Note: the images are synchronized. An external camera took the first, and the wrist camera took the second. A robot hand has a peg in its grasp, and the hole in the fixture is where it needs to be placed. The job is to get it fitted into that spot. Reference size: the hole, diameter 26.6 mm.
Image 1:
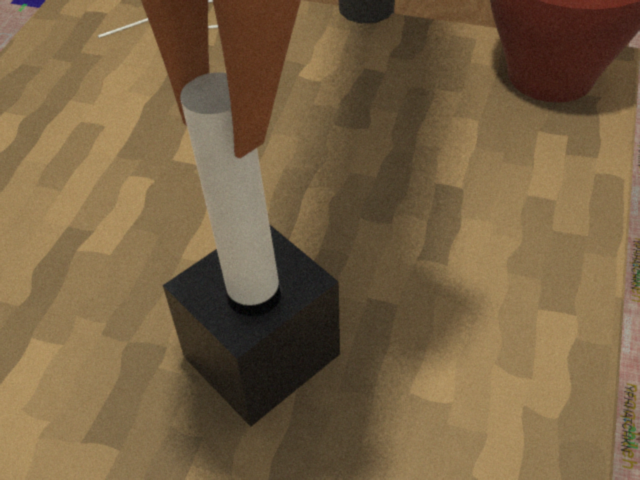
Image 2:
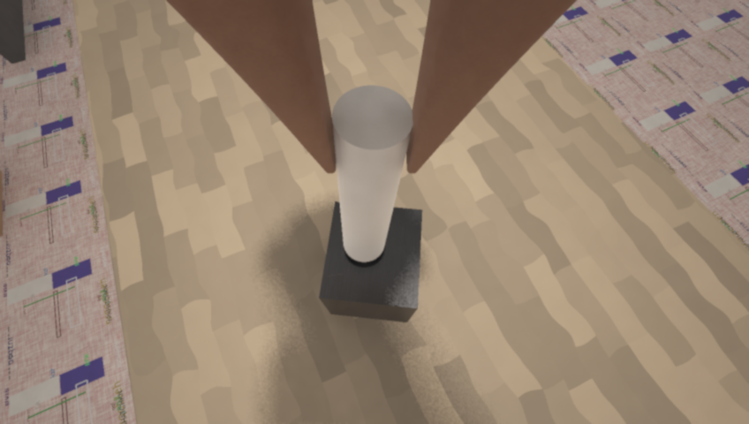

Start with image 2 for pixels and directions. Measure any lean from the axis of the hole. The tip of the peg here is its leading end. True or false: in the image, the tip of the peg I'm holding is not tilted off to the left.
False
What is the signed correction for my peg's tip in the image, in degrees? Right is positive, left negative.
2°
